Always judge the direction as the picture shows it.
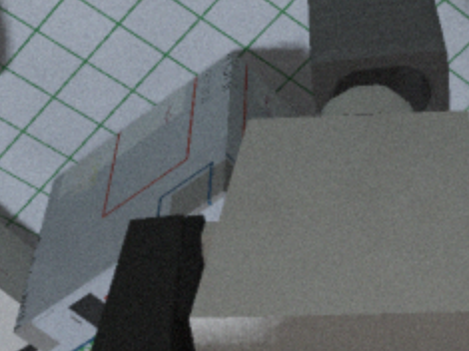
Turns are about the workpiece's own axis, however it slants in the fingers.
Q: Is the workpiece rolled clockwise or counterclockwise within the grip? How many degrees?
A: 0.4 degrees clockwise
